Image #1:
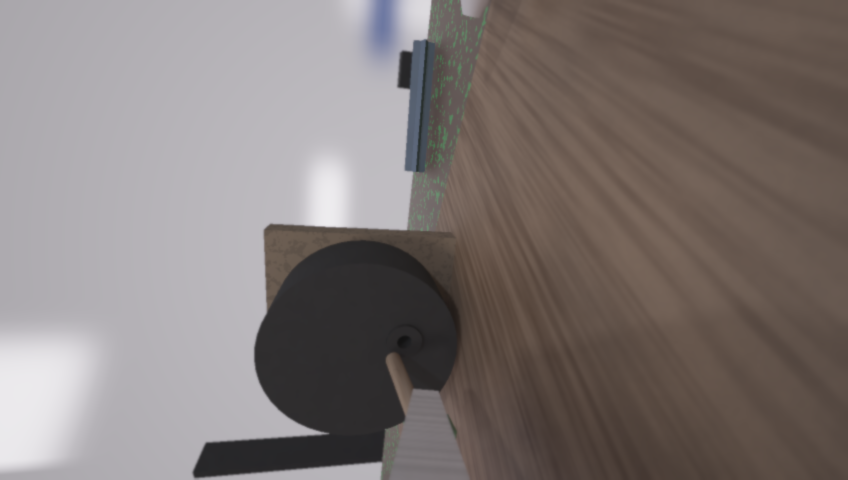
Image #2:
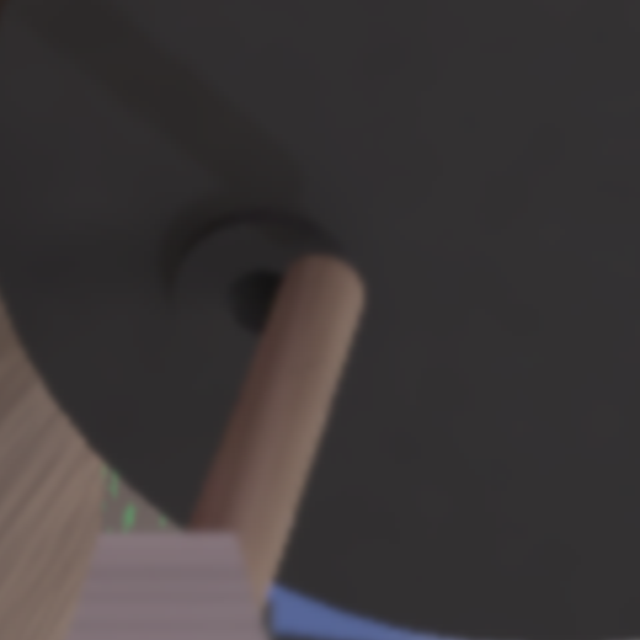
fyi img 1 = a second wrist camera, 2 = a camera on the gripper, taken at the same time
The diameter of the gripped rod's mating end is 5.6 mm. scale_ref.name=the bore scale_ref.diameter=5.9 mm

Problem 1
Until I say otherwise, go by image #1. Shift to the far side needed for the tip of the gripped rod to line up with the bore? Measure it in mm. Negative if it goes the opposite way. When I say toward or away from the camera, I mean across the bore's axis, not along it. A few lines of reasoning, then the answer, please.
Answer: Image #1: leading end at (392, 358), bore at (404, 342)
Image #2: leading end at (326, 284), bore at (266, 303)
Let g be the gap along the axis, d the offset away from image #1's camera, and s the offset to the right in image #1
s ≈ -5.5 mm
In image #1 it looks 4.8 mm out along the axis: 0.57 g + 0.82 d + 0.03 s = 4.8
In image #2 it looks -2.2 mm out along the axis: 0.62 g - 0.73 d + 0.29 s = -2.2
Solving: g = 3.4 mm, d = 3.7 mm
Final answer: -3.7
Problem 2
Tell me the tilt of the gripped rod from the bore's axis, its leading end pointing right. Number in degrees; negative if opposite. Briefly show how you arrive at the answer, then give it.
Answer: Leading end at (392, 358)
20 mm back along its center line: (406, 392)
If it were straight, that would be at (398, 396)
The difference has a component of 9.1 px right
At about 3.1 px/mm, that's 9.1 / 3.1 = 2.9 mm
Its back end leans asin(2.9 / 20) = 8° that way, so its leading end points left
Final answer: -8
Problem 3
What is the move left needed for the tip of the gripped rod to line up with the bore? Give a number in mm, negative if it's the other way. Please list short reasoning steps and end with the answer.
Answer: Leading end at (392, 358), bore at (404, 342)
Gap along the axis ≈ 3.4 mm
Pushed straight in, it lands at (391, 353)
Its miss has a component of 14.3 px left
Scale that way ≈ 2.58 px/mm
Offset = 14.3 / 2.58 = 5.5 mm
Final answer: -5.5
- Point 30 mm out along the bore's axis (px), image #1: (416, 399)
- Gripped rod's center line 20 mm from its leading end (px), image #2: (249, 499)
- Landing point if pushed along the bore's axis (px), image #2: (330, 255)
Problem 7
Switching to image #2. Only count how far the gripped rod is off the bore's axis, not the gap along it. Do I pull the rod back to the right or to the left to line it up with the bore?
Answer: left
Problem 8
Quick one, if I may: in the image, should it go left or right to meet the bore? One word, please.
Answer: left
